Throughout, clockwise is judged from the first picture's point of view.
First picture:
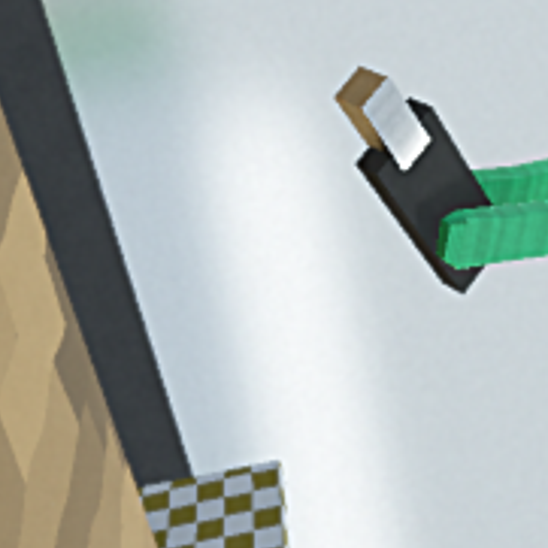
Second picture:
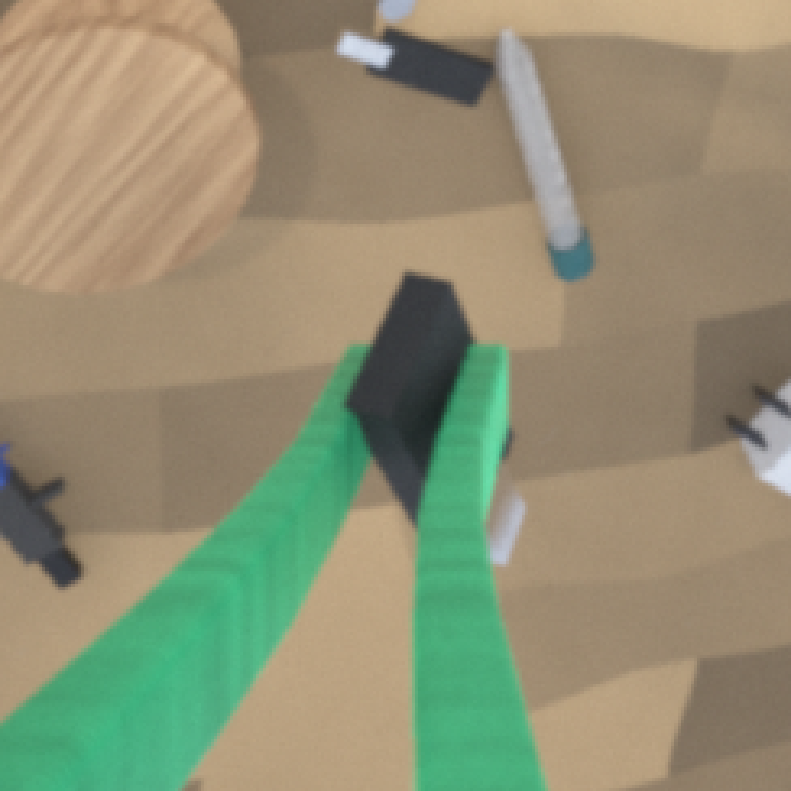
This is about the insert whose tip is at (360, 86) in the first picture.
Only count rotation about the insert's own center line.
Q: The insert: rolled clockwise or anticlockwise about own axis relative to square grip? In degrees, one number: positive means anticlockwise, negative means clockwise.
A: 17
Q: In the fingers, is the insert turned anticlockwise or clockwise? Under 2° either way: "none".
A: anticlockwise
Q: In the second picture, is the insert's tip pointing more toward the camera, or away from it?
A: away
